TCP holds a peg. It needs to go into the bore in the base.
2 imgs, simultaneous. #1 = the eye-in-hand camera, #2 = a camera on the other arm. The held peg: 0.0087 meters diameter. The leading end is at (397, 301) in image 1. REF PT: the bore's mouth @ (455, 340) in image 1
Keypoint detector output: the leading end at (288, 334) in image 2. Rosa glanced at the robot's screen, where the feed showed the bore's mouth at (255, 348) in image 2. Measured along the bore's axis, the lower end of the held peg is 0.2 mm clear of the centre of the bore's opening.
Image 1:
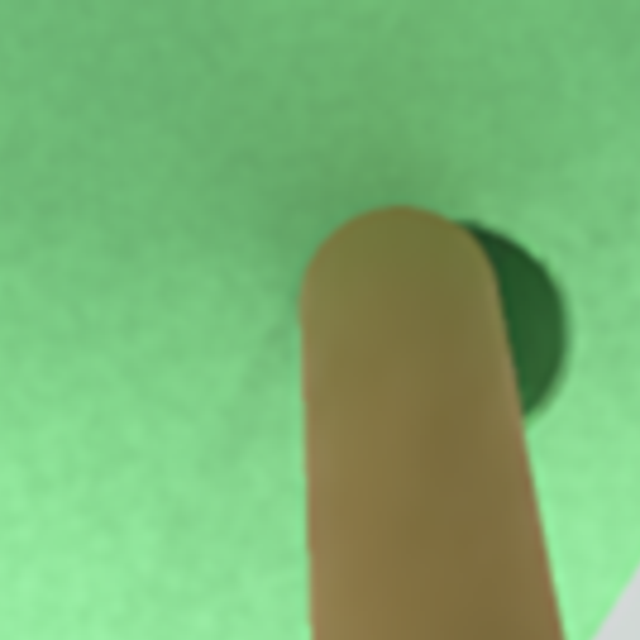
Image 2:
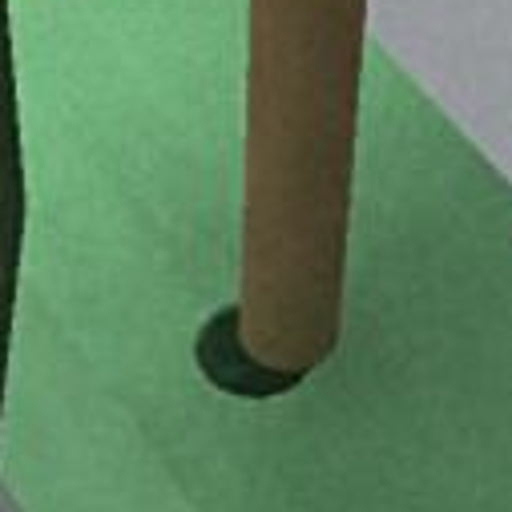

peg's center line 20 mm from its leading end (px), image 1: (416, 467)
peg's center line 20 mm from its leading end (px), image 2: (297, 179)
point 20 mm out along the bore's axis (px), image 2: (258, 197)
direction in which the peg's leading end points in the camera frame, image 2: [-0.03, 0.67, 0.74]
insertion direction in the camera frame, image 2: [-0.02, 0.66, 0.75]
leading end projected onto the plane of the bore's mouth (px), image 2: (288, 336)
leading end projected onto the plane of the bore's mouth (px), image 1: (397, 299)

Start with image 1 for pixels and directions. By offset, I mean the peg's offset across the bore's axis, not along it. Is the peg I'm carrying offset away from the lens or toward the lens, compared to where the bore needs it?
It's offset toward the lens.

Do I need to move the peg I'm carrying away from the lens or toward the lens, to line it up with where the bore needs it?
I need to move it away from the lens.

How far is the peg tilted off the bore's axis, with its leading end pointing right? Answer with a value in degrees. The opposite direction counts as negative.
1

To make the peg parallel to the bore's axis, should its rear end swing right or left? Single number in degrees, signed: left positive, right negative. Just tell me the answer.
-1

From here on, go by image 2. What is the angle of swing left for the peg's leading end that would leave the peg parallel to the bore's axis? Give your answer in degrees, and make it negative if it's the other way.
-1

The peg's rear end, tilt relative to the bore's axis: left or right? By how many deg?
1° right
